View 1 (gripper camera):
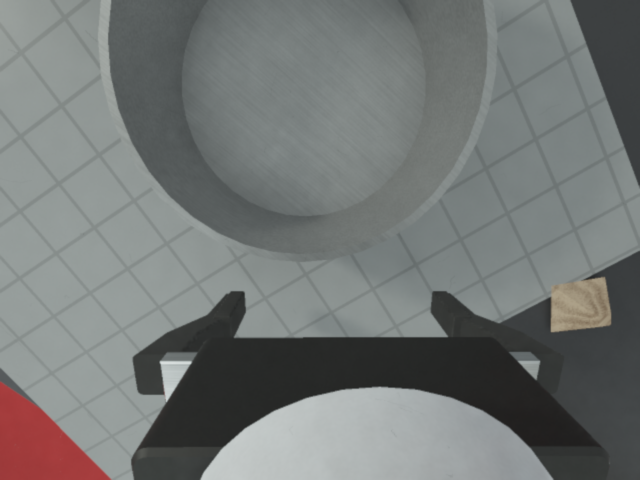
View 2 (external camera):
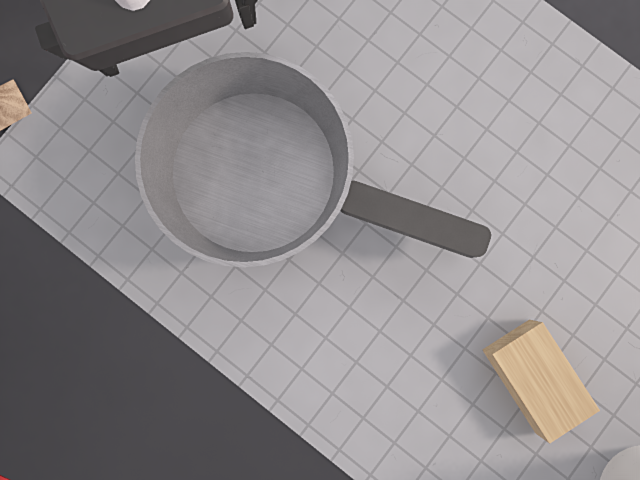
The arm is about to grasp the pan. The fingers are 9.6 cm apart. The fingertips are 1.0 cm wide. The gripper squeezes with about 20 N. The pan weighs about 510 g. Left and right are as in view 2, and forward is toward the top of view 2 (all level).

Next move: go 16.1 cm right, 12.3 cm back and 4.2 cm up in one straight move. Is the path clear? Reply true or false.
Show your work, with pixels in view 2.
Path of the gripper's tip: (179, 44) to (414, 201)
Height above the table: 2.4 cm to 6.7 cm
After 4.6 cm, a finger hits the pan at (156, 99).
Answer: false
